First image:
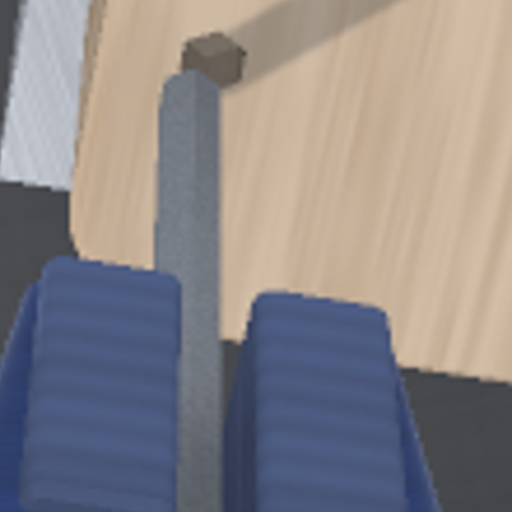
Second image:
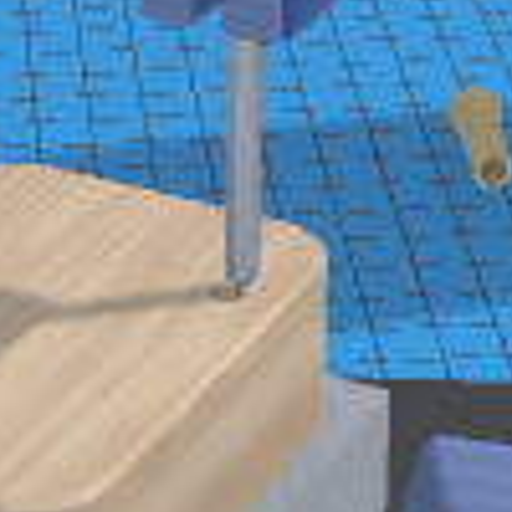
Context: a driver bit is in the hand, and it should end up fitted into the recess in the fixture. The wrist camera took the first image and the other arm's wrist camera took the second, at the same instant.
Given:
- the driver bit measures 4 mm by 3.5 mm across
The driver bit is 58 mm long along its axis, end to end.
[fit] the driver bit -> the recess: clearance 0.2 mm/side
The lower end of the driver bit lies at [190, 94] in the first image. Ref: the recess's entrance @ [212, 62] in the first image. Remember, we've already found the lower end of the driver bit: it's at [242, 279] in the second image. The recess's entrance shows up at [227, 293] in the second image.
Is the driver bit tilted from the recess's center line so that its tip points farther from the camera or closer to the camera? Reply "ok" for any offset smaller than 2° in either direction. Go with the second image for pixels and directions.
ok
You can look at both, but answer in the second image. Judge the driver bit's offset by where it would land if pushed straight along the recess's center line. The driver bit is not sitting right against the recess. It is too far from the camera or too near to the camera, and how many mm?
Too far from the camera, by 1.2 mm.
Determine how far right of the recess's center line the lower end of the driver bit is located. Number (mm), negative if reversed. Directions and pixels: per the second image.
1.8
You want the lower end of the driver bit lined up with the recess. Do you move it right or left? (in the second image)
Left
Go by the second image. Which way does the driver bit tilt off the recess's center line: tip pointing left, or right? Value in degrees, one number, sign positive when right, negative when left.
0
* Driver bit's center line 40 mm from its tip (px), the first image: [182, 483]
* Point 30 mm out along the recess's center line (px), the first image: [211, 329]
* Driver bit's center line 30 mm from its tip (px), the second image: [244, 52]
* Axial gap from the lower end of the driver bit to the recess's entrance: 1.2 mm
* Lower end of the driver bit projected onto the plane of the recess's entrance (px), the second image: [242, 288]
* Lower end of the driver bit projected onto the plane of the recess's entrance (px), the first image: [190, 85]
